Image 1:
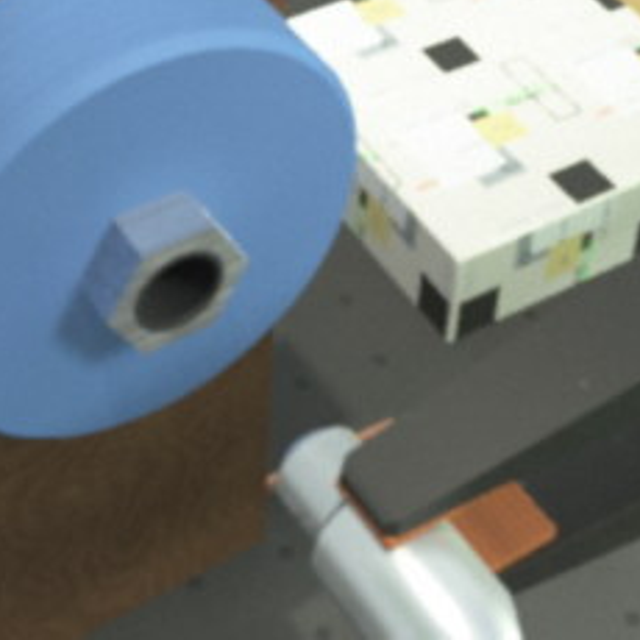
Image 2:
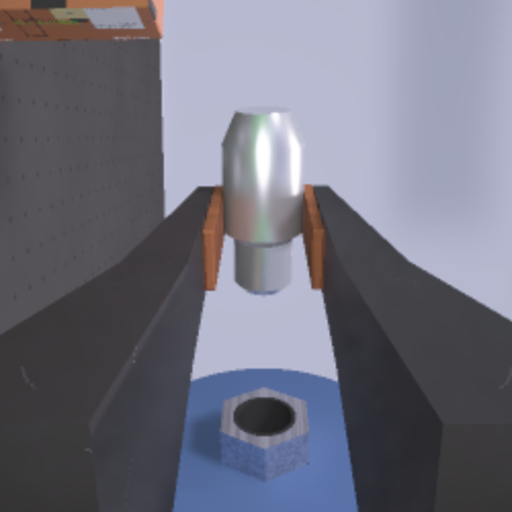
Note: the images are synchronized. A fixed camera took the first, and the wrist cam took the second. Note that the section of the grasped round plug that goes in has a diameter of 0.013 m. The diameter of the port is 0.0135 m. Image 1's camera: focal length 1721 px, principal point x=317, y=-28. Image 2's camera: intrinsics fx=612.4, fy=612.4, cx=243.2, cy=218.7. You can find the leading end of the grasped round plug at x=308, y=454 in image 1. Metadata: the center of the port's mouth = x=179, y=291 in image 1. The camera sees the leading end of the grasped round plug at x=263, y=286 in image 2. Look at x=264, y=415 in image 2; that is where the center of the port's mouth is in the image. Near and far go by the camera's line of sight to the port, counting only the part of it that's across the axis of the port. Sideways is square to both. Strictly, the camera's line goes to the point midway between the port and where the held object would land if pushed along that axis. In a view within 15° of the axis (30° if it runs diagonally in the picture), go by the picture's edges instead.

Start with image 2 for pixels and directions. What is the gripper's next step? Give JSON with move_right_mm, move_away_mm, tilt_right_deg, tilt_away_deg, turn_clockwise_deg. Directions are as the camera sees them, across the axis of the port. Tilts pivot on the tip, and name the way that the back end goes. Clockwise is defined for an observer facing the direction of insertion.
{"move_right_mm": 0.1, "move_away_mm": 0.0, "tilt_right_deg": 0, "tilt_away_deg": 0, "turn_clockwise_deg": 0}
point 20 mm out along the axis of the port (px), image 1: x=250, y=381
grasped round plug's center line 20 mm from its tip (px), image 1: x=393, y=563
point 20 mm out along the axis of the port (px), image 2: x=264, y=344
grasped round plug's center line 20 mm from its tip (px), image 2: x=263, y=202
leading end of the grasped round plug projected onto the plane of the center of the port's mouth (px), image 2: x=264, y=415
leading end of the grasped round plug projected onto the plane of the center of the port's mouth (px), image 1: x=179, y=292
